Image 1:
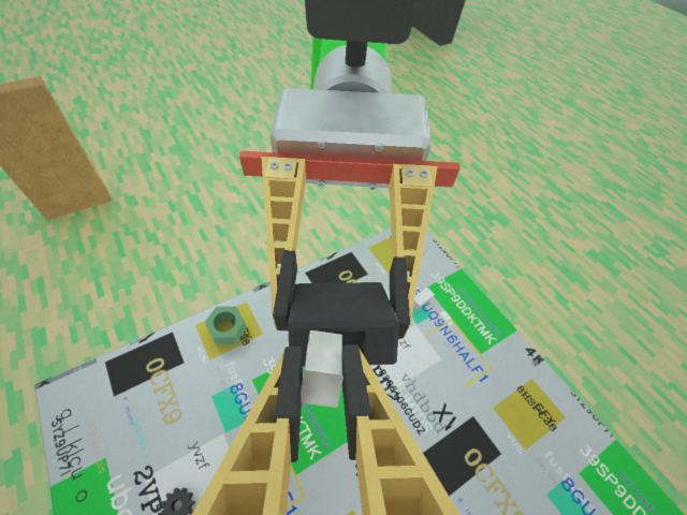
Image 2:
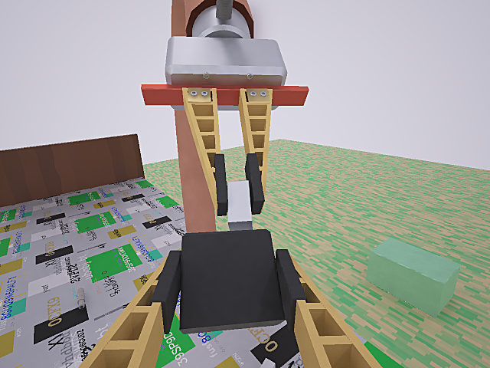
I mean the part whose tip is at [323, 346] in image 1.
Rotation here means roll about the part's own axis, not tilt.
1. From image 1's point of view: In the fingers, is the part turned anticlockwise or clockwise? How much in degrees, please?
9.0 degrees clockwise
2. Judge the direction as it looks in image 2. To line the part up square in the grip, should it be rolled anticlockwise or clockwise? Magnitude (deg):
9.0 degrees clockwise
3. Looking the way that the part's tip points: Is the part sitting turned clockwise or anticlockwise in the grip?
clockwise
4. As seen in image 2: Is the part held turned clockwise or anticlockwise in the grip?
anticlockwise
